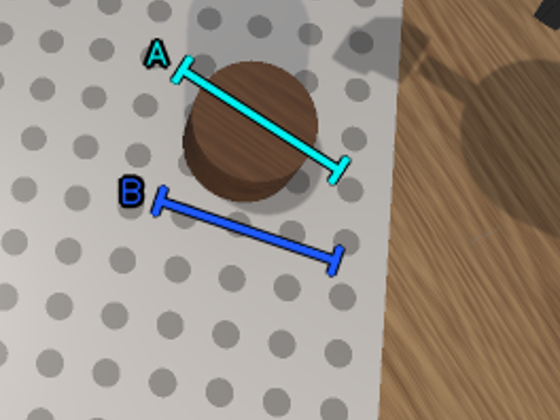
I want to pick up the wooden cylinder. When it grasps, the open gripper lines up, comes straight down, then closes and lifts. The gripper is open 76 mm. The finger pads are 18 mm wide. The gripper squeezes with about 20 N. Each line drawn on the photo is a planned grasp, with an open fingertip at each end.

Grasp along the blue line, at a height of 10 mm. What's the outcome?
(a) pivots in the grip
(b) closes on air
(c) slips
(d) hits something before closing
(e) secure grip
b
